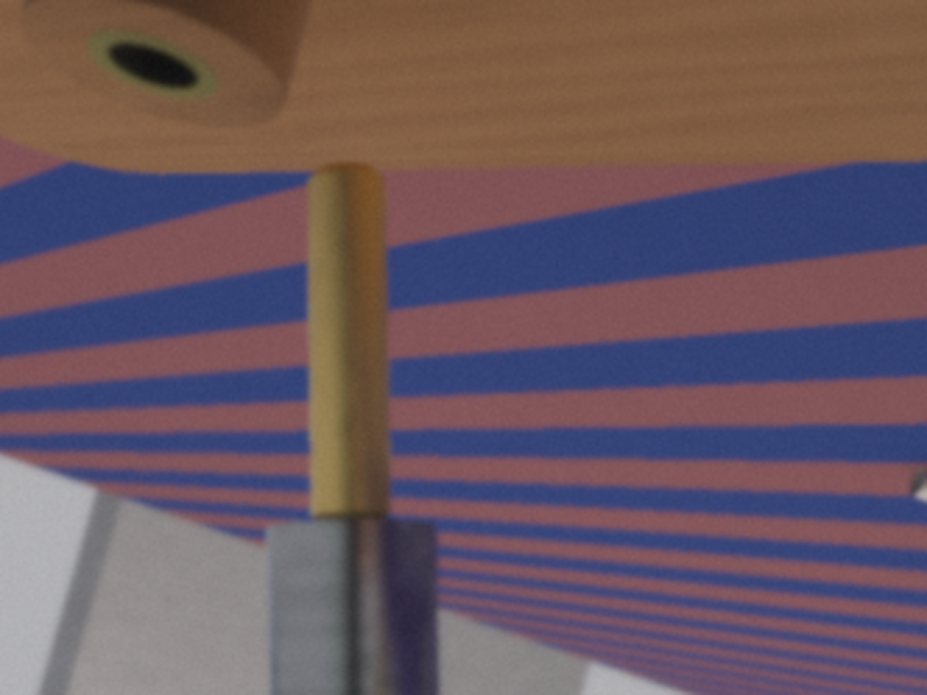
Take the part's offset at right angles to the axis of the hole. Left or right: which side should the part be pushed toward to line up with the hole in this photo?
left
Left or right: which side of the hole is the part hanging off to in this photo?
right
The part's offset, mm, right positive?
10.4 mm
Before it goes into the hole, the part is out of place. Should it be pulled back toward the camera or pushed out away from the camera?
Pulled back
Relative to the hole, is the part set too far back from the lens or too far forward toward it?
Too far back from the lens, 4.1 mm.
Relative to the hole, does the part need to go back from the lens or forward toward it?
Forward toward the lens, 4.1 mm.
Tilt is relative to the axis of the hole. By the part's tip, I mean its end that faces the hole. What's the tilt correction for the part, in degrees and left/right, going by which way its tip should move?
16.7° right
